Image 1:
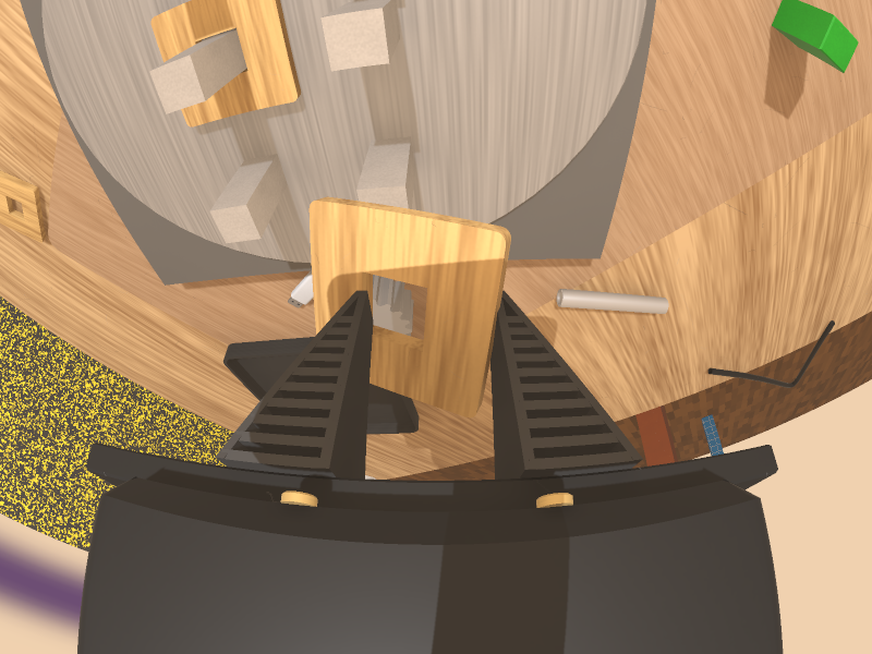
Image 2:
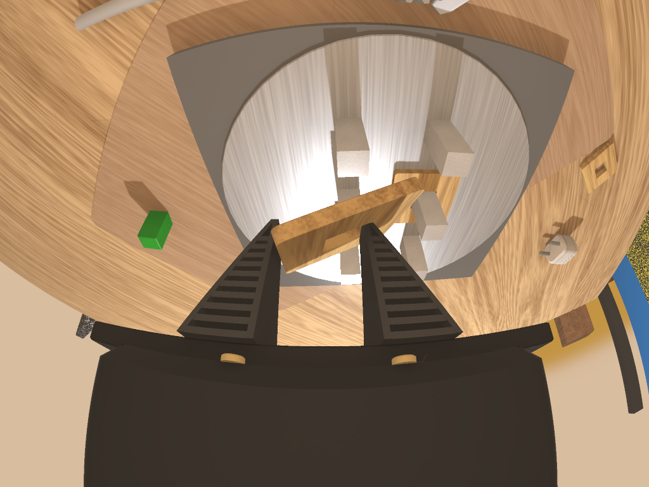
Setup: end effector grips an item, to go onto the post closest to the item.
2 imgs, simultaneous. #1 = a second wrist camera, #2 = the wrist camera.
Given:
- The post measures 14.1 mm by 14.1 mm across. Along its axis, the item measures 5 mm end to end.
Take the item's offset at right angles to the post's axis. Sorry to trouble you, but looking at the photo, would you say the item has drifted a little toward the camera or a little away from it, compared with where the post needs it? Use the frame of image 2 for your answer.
toward
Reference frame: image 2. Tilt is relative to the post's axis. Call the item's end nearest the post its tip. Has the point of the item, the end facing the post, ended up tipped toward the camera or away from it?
Toward the camera
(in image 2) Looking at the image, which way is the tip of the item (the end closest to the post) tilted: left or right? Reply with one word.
left
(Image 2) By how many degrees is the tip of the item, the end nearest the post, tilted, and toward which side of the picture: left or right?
20° to the left
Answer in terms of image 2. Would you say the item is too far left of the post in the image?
Yes
